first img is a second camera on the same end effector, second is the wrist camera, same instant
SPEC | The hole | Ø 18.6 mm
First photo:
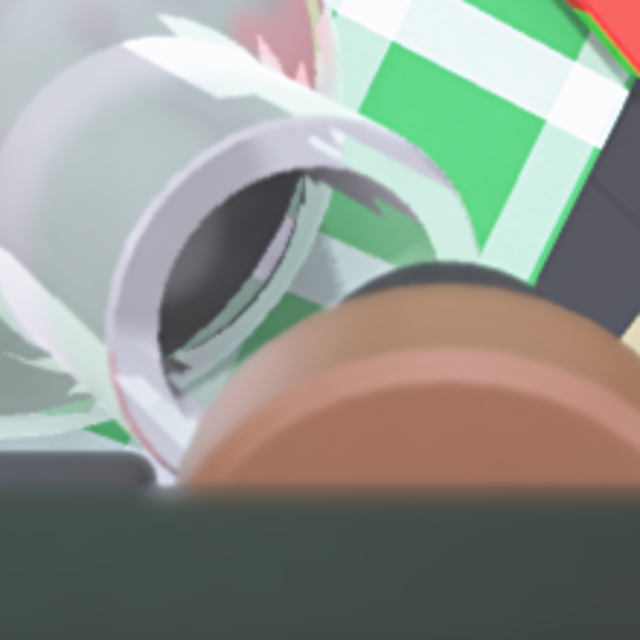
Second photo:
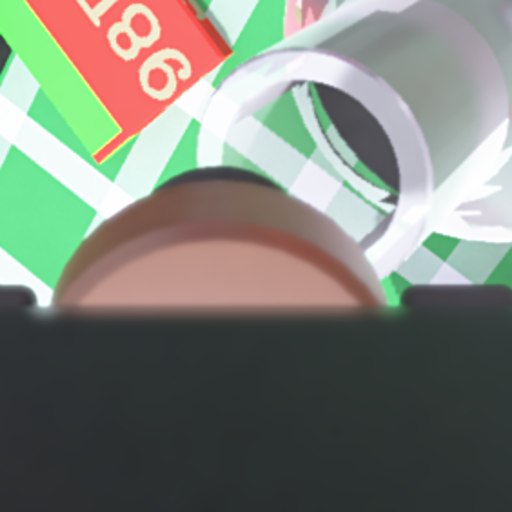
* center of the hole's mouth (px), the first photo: [304, 316]
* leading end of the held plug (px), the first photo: [446, 403]
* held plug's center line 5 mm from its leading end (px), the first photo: [446, 440]
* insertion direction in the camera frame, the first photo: [-0.45, -0.27, 0.85]
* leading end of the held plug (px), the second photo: [218, 254]
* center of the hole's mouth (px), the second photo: [308, 173]
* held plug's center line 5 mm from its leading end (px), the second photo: [218, 278]
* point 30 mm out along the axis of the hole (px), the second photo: [155, 291]
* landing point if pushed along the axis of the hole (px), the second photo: [308, 183]
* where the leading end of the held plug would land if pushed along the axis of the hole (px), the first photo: [302, 300]

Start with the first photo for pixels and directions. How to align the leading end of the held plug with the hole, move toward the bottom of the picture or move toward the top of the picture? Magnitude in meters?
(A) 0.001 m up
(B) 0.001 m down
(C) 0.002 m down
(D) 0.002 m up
B

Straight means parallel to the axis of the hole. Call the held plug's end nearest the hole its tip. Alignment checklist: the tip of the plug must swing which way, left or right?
left

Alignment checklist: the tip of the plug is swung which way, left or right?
right
